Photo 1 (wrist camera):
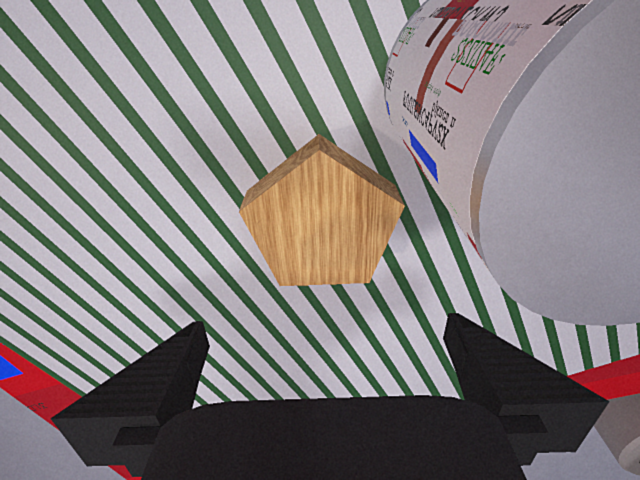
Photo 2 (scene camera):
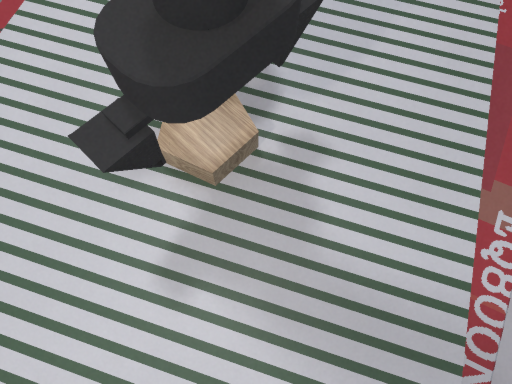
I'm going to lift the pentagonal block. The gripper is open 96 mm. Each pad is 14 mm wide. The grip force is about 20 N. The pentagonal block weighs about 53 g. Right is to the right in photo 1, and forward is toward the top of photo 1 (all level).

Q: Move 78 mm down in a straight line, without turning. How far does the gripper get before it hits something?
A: About 69 mm
